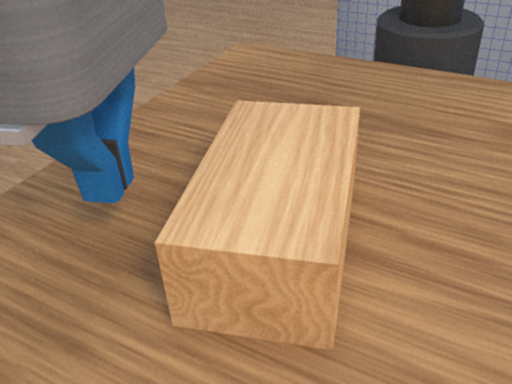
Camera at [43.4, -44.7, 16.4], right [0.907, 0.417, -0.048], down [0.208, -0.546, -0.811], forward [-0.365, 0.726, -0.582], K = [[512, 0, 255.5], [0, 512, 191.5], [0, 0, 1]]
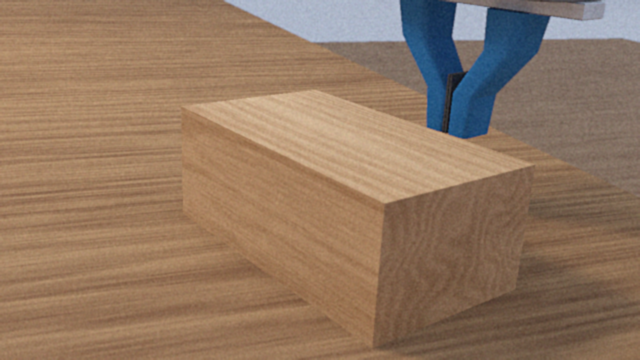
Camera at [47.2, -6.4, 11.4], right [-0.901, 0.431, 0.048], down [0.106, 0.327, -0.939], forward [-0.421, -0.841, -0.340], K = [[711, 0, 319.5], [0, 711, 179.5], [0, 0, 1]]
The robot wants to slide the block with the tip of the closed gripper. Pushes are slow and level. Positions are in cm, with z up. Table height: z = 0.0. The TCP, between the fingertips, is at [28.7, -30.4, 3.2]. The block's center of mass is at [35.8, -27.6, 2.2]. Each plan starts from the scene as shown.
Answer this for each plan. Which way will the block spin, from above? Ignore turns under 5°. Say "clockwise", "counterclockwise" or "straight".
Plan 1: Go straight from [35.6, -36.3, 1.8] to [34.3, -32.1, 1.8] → clockwise
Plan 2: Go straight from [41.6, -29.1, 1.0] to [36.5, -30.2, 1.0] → clockwise
